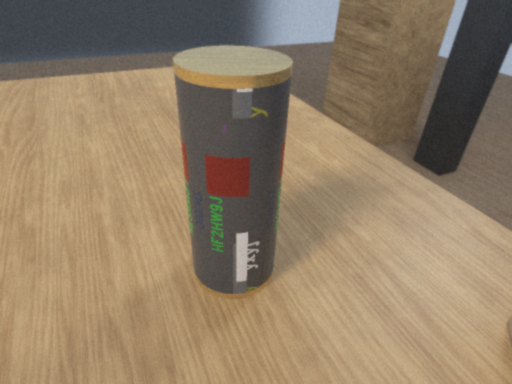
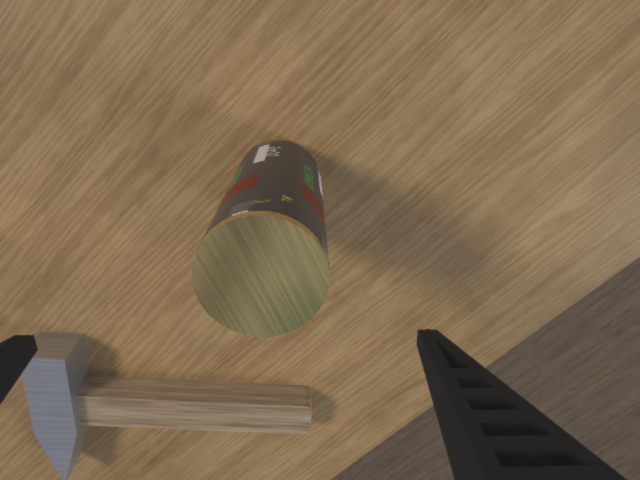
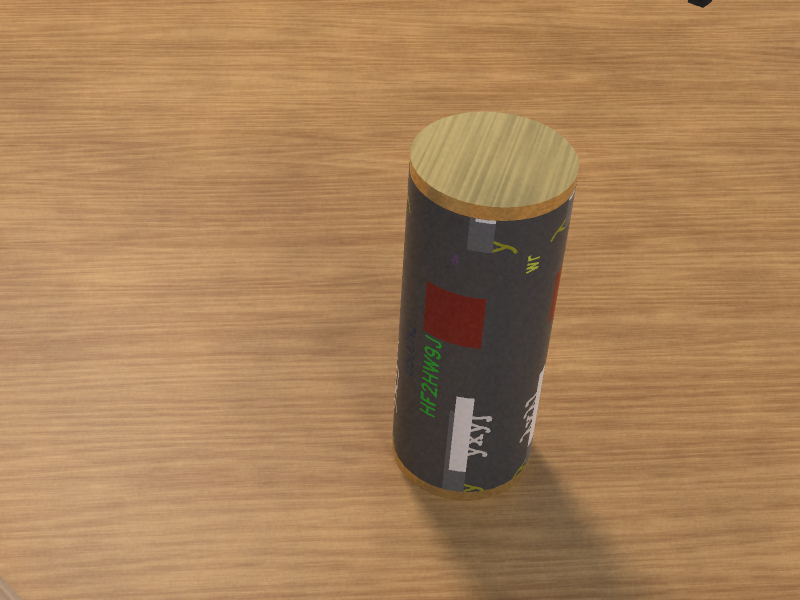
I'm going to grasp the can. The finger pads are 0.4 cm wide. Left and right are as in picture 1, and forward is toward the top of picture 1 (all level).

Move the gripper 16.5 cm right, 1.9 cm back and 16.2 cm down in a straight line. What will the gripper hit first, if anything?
Nothing
